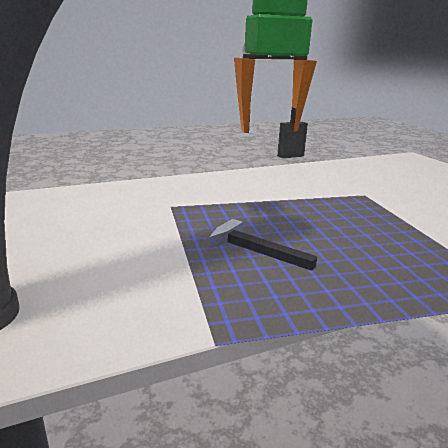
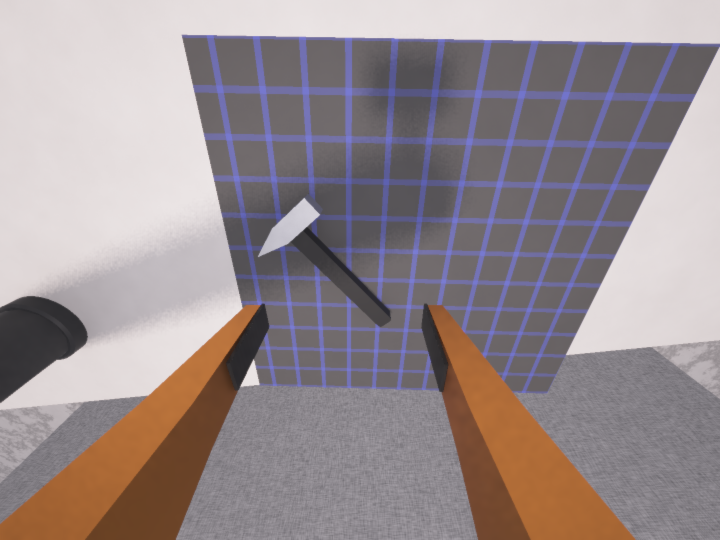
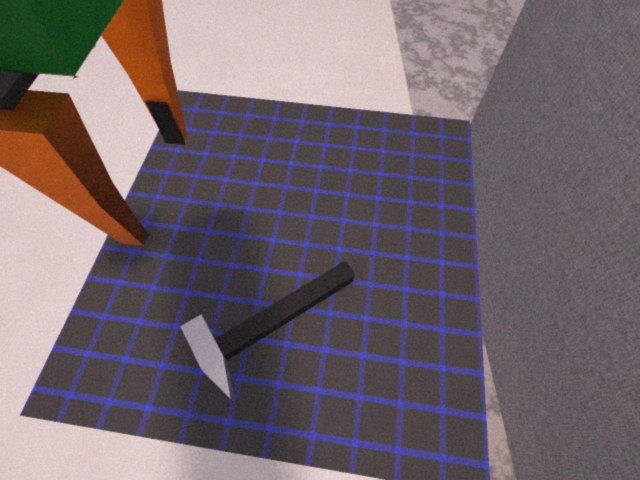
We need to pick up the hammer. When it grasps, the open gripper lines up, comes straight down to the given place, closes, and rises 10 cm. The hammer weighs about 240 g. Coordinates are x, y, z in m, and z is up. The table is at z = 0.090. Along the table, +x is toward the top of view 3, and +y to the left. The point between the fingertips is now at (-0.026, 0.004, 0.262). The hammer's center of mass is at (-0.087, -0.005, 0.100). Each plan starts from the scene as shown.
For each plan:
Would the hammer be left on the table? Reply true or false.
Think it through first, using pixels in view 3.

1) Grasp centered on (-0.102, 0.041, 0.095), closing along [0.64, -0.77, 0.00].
Open fingertips: (130, 391) and (200, 339)
Their height above the table: 0.005 m
Way in: a finger hits the hammer at (199, 340).
Answer: true

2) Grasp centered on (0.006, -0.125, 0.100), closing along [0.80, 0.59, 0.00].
Open fingertips: (325, 233) and (367, 282)
Their height above the table: 0.010 m
Way in: clear.
The fingers overlap it by 0.006 m from their tips.
They only catch its edge, so the first finger pushes it aside.
Answer: true

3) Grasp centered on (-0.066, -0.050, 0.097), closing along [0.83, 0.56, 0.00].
Open fingertips: (250, 296) and (288, 357)
Their height above the table: 0.007 m
Way in: clear.
The fingers overlap it by 0.009 m from their tips.
Width at the pads: 0.018 m
Once gripped, the pads press on it head-on.
Weight: about 240 g
Center of mass: (217, 347), 0.050 m horizontally from the middle of where it's gripped
The pads can hold that.
Answer: false
